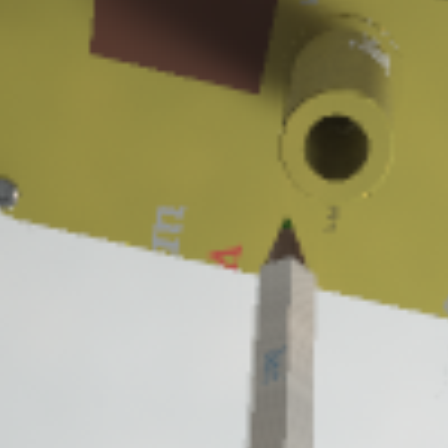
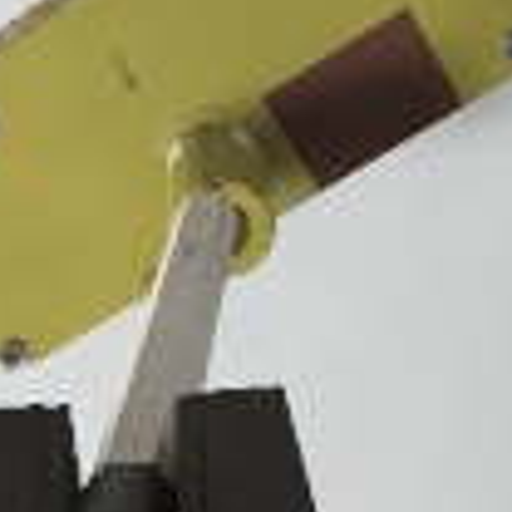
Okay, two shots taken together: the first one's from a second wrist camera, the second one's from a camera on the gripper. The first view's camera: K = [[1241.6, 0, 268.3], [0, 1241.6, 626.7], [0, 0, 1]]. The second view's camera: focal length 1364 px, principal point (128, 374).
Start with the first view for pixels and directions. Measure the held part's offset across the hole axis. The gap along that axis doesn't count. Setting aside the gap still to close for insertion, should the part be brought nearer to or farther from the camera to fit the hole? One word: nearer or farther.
nearer

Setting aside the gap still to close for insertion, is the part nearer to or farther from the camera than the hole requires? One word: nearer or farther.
farther

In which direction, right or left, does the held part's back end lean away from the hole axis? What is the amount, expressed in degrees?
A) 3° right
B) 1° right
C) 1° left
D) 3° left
A

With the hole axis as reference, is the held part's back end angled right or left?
Right

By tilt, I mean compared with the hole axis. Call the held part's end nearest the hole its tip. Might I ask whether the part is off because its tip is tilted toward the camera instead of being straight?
Yes

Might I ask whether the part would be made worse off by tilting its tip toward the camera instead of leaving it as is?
Yes
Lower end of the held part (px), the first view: (287, 220)
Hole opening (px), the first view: (336, 148)
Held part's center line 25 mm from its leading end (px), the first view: (284, 306)
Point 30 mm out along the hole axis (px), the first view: (329, 221)
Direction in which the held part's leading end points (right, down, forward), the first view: [0.03, -0.75, 0.66]
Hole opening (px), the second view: (222, 231)
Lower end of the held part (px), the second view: (217, 181)
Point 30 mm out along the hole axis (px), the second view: (231, 305)
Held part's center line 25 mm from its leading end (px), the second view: (204, 229)
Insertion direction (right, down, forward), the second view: [0.01, -0.49, 0.87]
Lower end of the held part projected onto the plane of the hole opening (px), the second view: (215, 167)
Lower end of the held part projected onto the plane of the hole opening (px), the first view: (290, 204)

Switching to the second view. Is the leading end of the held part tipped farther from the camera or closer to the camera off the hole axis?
Farther

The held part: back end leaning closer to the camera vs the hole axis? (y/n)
Yes
